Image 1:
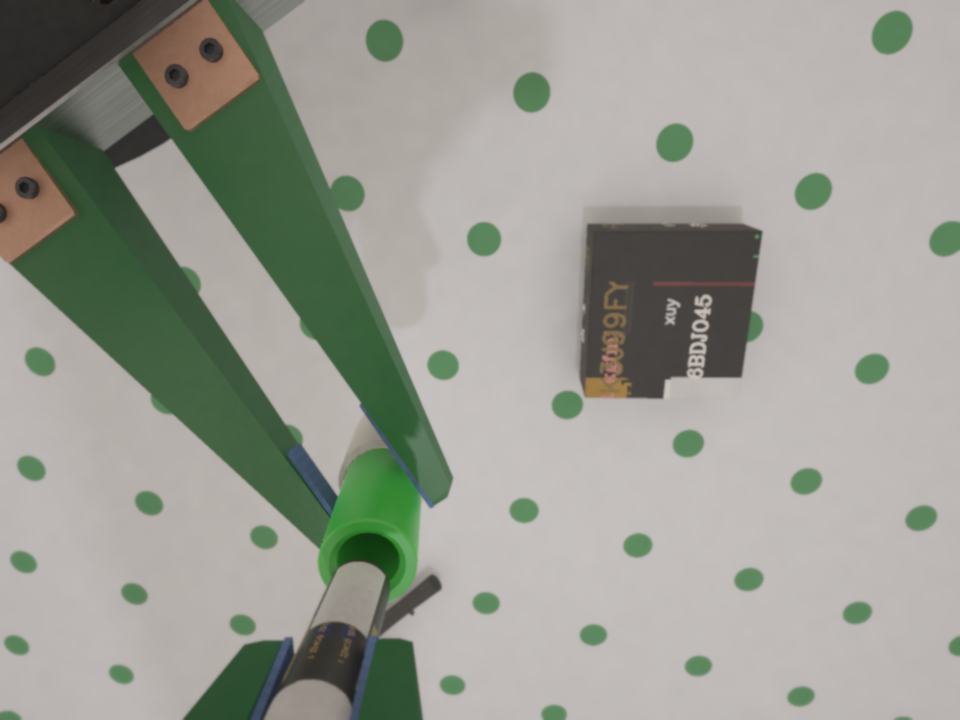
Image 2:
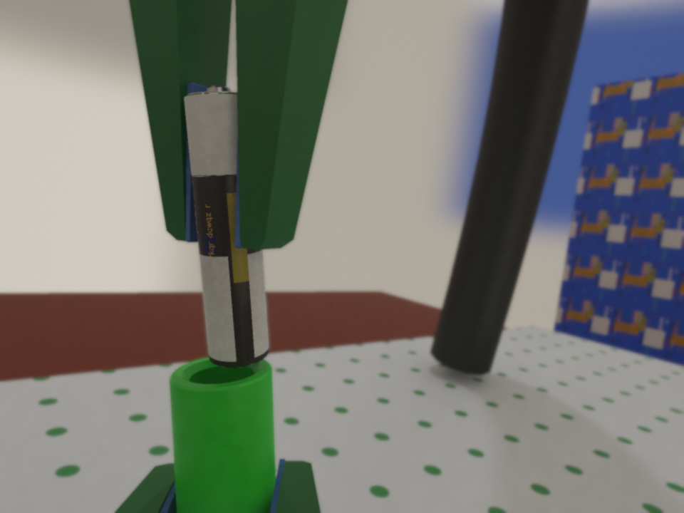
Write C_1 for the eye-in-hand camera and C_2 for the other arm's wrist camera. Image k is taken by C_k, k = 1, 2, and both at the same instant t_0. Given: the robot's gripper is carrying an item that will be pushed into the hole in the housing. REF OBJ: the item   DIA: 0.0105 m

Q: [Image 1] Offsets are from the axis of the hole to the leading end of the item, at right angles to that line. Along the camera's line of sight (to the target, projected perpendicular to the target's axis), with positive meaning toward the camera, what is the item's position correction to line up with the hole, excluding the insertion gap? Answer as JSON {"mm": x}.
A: {"mm": 3}
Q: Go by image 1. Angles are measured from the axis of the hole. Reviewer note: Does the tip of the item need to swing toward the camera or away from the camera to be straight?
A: The tip needs to swing 5° toward the camera.
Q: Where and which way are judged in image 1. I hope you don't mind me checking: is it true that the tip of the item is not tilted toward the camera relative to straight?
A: Yes
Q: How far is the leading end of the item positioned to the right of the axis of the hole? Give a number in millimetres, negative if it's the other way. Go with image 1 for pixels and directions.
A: 0
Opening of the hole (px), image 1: (367, 564)
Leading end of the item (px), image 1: (360, 586)
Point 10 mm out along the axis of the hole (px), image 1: (360, 600)
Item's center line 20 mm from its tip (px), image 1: (334, 659)
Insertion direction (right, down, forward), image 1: [-0.06, -0.25, 0.97]
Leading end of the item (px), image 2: (239, 355)
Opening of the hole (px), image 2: (222, 369)
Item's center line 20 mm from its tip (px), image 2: (230, 245)
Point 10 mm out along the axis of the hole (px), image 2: (219, 313)
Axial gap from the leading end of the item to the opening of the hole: 2 mm
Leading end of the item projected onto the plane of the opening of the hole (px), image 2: (240, 365)
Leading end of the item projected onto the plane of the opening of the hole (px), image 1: (361, 580)
